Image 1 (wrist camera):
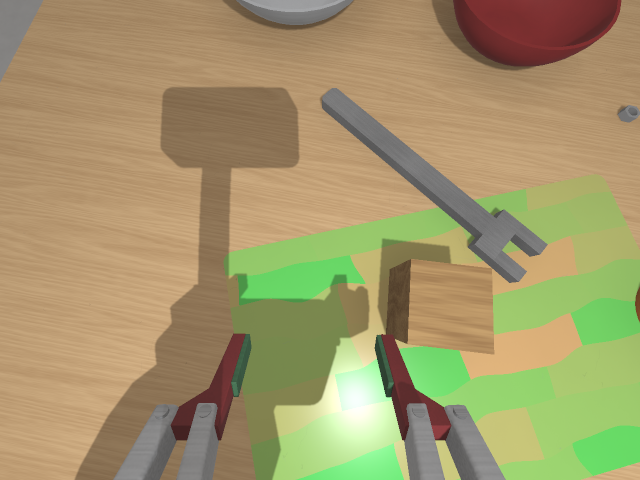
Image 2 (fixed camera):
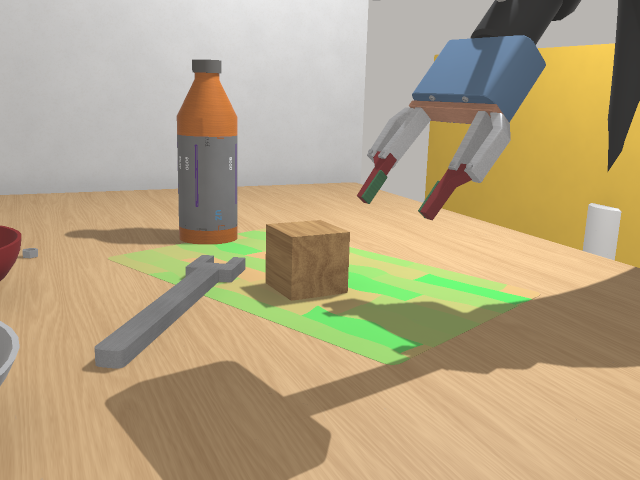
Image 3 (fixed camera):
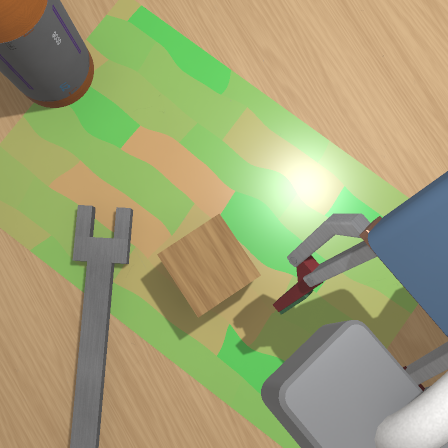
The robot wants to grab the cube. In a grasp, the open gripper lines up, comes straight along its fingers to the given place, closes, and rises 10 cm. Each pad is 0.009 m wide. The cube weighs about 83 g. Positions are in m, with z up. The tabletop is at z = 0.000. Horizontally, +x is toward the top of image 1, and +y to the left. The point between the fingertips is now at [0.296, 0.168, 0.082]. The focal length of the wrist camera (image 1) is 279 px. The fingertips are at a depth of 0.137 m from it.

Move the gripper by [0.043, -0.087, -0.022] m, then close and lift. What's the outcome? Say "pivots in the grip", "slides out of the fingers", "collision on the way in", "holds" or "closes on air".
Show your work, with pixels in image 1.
Open fingertips: [407, 260] and [506, 261]
Their height above the table: 0.060 m
Way in: clear.
Between the pads: nothing. They close 0.007 m short of it.
Answer: closes on air
